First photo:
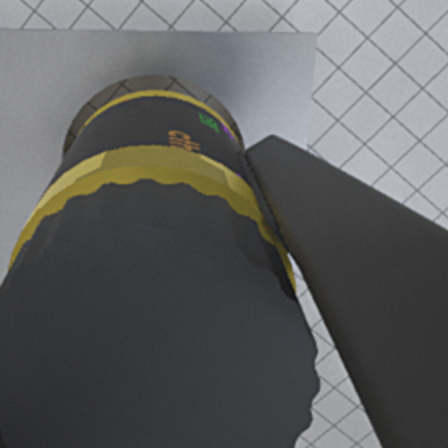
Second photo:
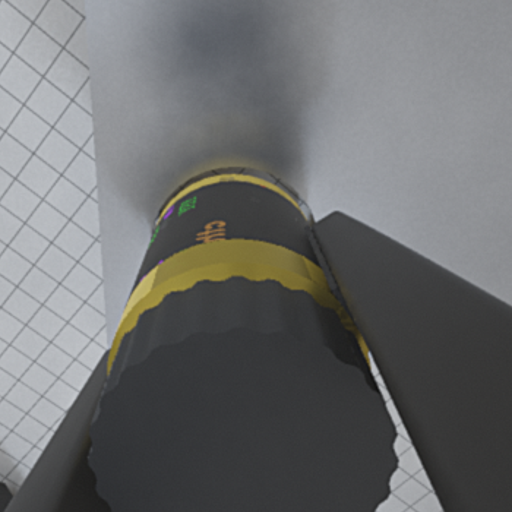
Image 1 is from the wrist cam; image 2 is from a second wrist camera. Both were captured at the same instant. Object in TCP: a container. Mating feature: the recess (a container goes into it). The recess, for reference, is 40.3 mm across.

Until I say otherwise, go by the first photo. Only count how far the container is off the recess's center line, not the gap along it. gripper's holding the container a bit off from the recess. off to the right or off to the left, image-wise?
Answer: to the right

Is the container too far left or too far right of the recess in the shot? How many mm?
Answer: Right, 0.7 mm

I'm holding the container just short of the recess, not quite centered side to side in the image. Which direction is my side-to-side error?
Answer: Rightward.

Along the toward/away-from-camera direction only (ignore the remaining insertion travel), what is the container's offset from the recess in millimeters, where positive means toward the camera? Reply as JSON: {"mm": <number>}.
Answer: {"mm": -0.8}

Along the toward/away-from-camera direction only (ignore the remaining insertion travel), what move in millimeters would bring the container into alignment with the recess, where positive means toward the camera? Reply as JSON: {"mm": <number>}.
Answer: {"mm": 0.8}

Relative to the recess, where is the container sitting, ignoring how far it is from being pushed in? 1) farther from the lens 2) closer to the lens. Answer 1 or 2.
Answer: 1
